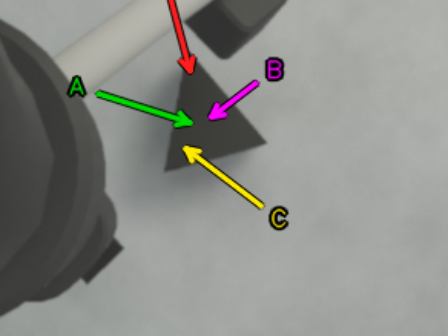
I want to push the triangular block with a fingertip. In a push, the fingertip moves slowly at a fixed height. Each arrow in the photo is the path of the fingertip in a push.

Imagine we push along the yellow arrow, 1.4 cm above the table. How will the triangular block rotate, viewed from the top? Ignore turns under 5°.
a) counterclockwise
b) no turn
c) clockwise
c

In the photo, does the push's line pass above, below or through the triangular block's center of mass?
Below it

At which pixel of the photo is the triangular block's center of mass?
(203, 124)

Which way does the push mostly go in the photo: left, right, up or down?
left

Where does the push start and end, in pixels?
From (261, 205) to (186, 148)
